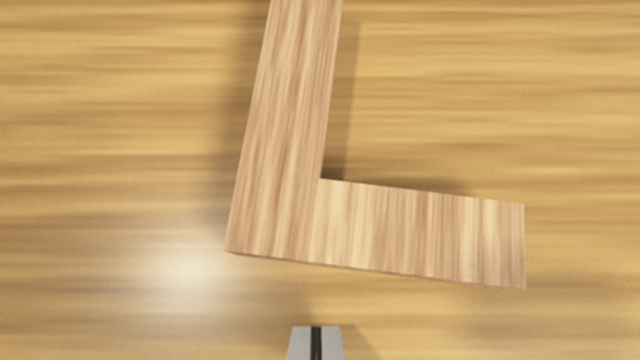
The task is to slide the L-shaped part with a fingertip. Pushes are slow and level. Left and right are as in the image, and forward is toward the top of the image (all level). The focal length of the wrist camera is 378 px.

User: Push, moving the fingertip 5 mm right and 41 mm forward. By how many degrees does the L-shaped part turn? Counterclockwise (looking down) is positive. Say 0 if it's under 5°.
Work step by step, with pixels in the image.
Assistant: The push goes from (316, 350) to (331, 228).
In the image, it goes mostly up.
The center of mass is at (336, 164).
The push's line passes through the center of mass.
Pushing up, through the center of mass, slides it with almost no turn.
Answer: 0

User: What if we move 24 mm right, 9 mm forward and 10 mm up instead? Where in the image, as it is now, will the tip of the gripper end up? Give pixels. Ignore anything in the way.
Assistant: (393, 324)
